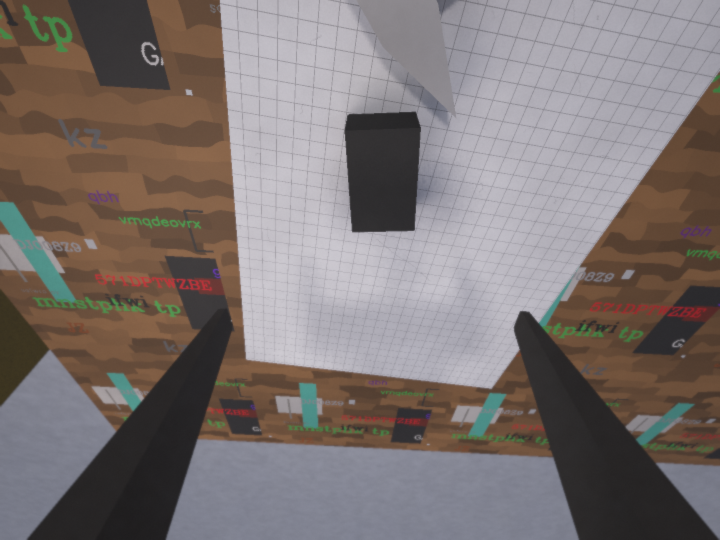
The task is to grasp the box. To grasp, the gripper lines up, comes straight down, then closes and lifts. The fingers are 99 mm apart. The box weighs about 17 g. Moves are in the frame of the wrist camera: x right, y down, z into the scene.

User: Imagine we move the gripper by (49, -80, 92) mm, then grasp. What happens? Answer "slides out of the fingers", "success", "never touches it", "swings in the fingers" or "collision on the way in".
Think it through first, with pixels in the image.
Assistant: Open fingertips: (365, 165) and (530, 164)
Their height above the table: 8 mm
Way in: a finger hits the box at (364, 186).
Answer: collision on the way in
